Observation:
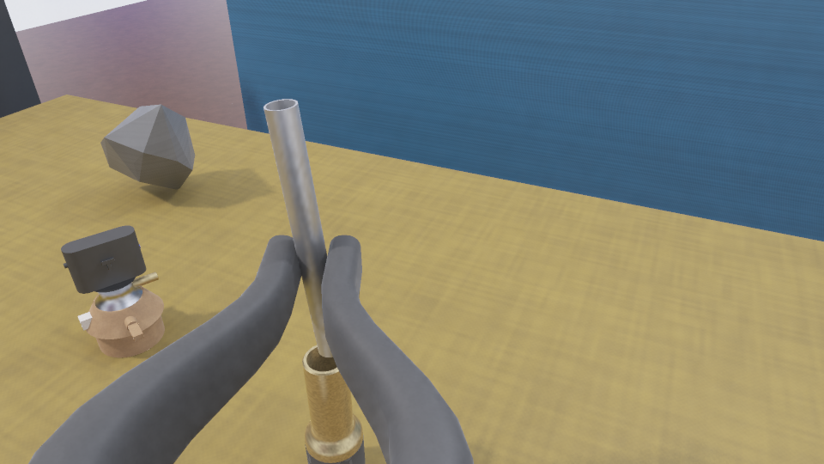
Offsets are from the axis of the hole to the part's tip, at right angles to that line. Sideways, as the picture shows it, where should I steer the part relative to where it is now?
Further left
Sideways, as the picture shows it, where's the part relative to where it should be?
Too far right
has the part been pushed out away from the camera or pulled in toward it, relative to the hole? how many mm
pulled in toward the camera, 13 mm
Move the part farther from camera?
Yes
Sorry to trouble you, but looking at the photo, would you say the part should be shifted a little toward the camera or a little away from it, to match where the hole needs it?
away
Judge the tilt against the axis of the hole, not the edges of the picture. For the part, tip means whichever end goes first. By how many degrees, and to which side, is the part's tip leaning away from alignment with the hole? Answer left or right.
4 degrees, right
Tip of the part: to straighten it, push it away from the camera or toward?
Away
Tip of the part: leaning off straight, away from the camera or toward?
Toward
